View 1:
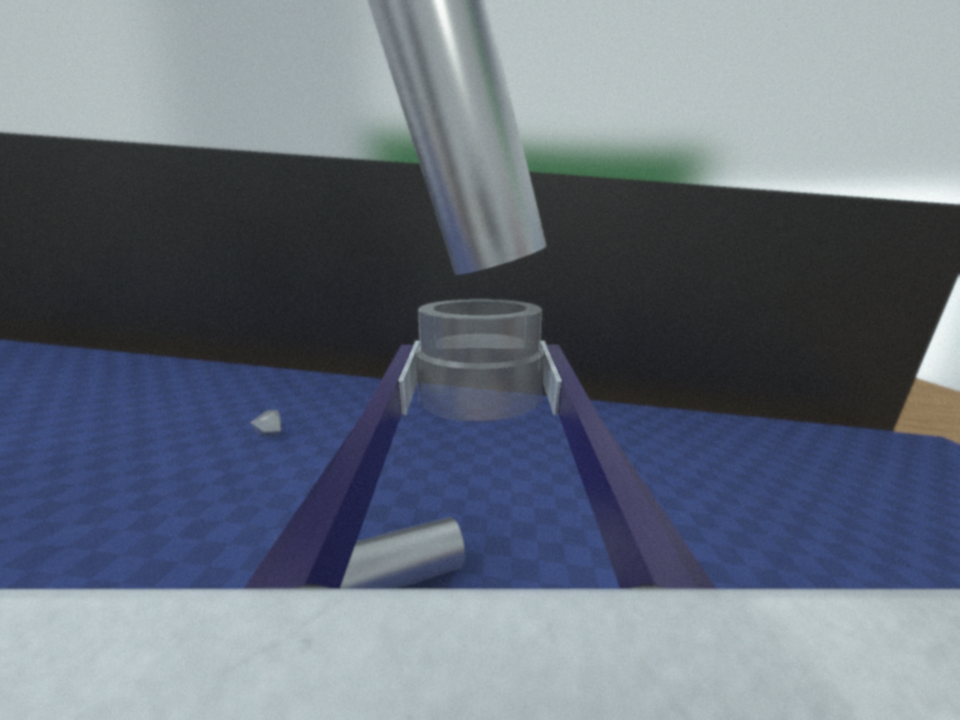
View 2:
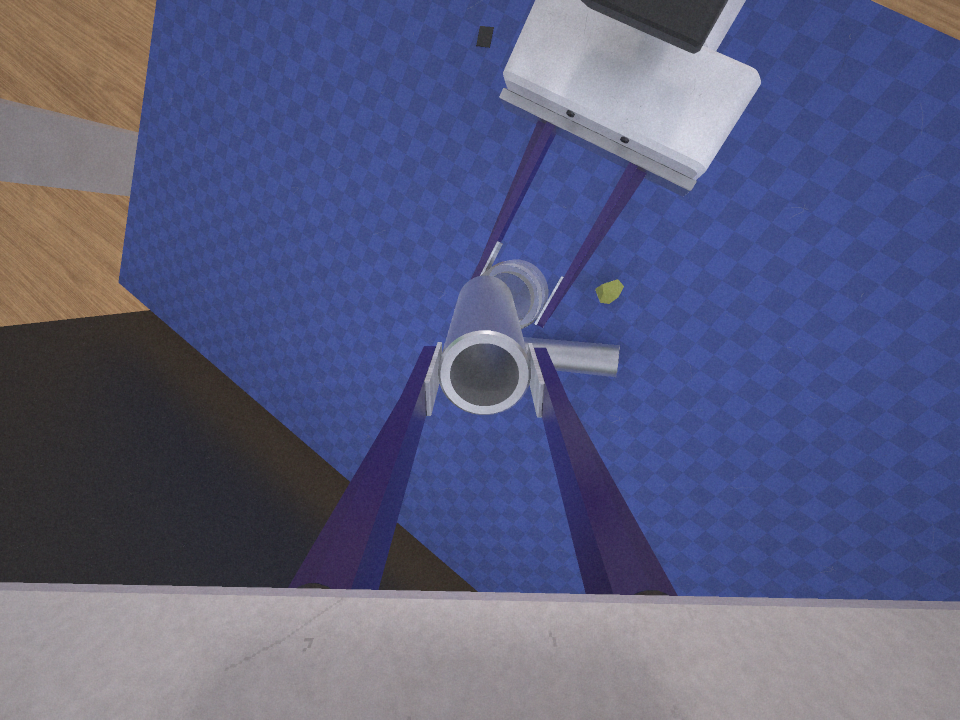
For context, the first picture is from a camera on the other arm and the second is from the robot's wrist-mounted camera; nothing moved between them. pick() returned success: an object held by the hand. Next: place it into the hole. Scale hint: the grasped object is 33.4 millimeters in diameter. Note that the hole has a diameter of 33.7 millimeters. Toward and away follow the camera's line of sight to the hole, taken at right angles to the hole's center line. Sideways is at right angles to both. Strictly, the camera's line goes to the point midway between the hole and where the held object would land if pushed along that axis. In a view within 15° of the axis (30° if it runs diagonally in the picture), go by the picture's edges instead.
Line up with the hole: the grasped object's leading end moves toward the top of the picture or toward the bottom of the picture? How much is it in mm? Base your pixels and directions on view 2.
down, 4.0 mm
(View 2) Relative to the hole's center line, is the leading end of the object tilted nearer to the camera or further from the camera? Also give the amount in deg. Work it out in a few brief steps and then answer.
Leading end at (485, 303)
50 mm back along its center line: (485, 328)
If it were straight, that would be at (456, 319)
The difference has a component of 18.7 px nearer to the camera
At about 1.91 px/mm, that's 18.7 / 1.91 = 9.8 mm
Its rear end leans asin(9.8 / 50) = 11° that way, so its leading end points further from the camera
Answer: further, 11°
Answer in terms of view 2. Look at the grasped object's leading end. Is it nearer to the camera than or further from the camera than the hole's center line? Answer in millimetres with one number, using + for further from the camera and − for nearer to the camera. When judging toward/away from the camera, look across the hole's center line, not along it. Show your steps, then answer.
View 2: leading end at (485, 303), hole at (504, 299)
View 1: leading end at (499, 259), hole at (480, 307)
Let g be the gap along the axis, d the offset away from view 2's camera, and s the offset downward in view 2
s ≈ -4.0 mm
In view 2 it looks 10.8 mm out along the axis: 0.28 g + 0.96 d + 0.03 s = 10.8
In view 1 it looks 16.8 mm out along the axis: 0.99 g + 0.13 d + 0.08 s = 16.8
Solving: g = 16.4 mm, d = 6.6 mm
Answer: 6.6
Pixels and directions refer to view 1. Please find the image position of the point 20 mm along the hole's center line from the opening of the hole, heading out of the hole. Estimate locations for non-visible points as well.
(480, 249)
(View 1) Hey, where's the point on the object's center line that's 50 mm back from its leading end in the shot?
(455, 102)
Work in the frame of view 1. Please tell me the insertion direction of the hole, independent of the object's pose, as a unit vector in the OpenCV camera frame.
[0.00, 0.96, 0.28]
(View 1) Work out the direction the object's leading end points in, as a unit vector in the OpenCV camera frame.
[0.29, 0.90, 0.31]
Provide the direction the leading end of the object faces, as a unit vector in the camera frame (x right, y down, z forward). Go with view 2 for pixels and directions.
[0.02, -0.38, 0.92]
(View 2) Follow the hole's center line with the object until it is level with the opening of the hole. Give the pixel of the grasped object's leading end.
(492, 299)
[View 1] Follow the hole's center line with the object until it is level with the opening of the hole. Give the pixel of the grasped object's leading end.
(499, 306)
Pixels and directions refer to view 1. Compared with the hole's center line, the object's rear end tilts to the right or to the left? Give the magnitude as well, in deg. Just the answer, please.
left, 17°
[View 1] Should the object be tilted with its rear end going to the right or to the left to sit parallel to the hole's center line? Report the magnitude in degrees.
right, 17°
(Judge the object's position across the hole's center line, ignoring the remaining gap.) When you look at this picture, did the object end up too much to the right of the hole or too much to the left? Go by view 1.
right
